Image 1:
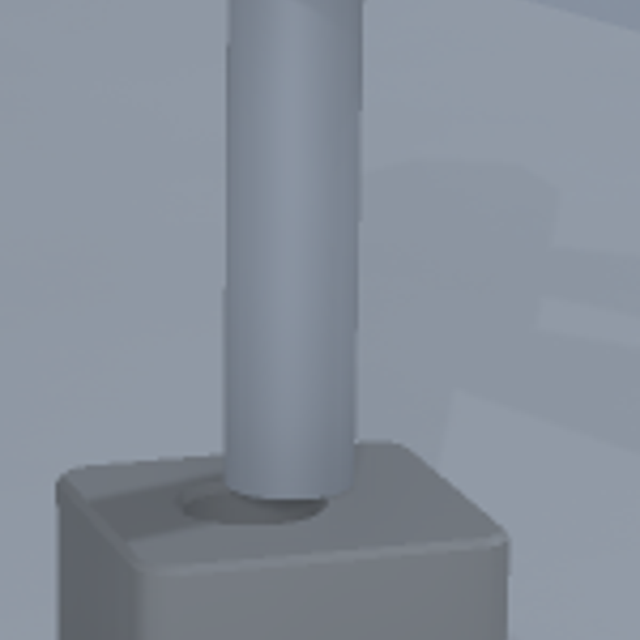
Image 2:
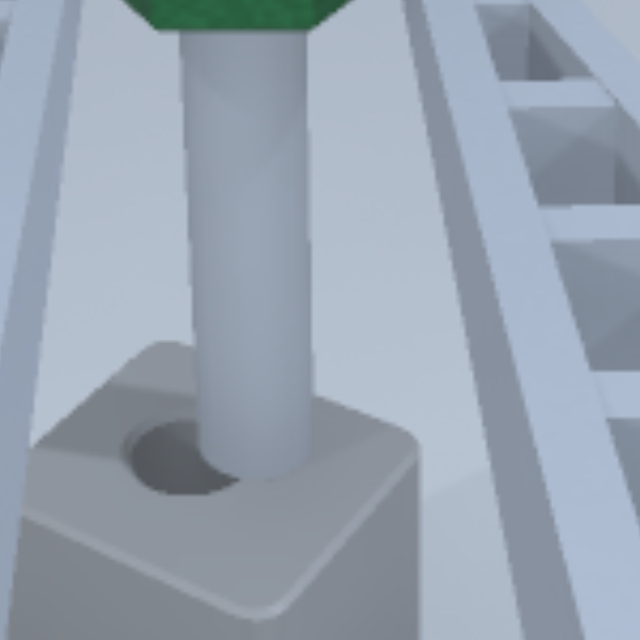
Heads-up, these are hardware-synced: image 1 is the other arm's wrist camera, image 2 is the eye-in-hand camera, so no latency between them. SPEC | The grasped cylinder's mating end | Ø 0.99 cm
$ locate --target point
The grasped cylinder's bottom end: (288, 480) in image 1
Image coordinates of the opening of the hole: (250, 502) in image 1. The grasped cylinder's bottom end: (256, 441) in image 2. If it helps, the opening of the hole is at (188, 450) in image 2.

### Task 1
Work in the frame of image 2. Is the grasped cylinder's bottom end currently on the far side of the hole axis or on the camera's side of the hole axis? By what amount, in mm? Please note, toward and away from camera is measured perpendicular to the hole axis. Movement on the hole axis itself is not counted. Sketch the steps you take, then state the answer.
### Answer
Image 2: tip at (256, 441), hole at (188, 450)
Image 1: tip at (288, 480), hole at (250, 502)
Let g be the gap along the axis, d the offset away from image 2's camera, and s the offset to the right in image 2
s ≈ 5.8 mm
In image 2 it looks 0.5 mm out along the axis: 0.78 g + 0.62 d - 0.01 s = 0.5
In image 1 it looks 2.9 mm across the axis (right is positive): -0.79 d + 0.61 s = 2.9
Solving: g = 0.1 mm, d = 0.8 mm
=> Far side, 0.8 mm
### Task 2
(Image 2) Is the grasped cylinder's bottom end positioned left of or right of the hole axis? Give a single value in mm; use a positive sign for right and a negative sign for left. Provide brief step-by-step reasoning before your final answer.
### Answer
Tip at (256, 441), hole at (188, 450)
Gap along the axis ≈ 0.2 mm
Pushed straight in, it lands at (256, 442)
Its miss has a component of 67.6 px right
Scale that way ≈ 11.71 px/mm
Offset = 67.6 / 11.71 = 5.8 mm
=> 5.8
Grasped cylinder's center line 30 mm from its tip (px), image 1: (294, 89)
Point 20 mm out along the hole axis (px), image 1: (253, 241)
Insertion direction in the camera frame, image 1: [0.01, 0.93, 0.36]
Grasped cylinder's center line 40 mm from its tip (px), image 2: (242, 22)
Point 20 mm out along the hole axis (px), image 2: (178, 250)
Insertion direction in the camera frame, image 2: [0.06, 0.92, 0.38]
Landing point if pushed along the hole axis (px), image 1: (288, 482)
